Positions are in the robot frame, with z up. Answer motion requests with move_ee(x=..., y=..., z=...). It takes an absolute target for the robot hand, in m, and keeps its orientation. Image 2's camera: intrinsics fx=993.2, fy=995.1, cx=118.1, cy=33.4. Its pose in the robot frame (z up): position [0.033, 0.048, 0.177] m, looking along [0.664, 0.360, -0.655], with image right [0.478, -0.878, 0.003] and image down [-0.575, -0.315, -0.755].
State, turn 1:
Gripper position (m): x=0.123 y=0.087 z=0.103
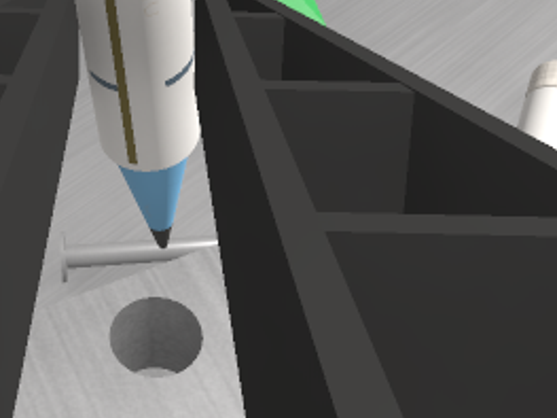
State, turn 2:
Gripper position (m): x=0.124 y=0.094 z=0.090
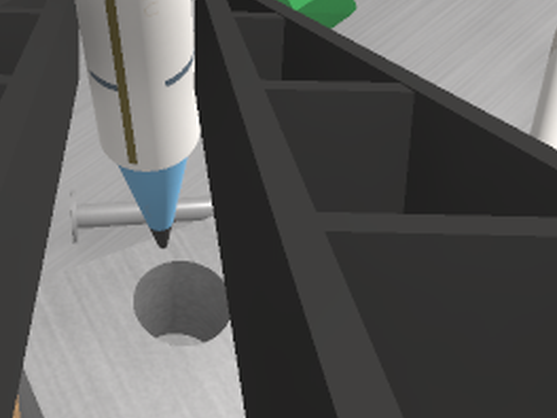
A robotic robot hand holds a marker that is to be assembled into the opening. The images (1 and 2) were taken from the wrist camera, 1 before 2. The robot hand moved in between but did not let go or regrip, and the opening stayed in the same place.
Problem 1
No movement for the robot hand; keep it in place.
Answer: move_ee(x=0.124, y=0.094, z=0.090)

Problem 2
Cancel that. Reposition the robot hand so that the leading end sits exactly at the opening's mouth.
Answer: move_ee(x=0.119, y=0.088, z=0.085)
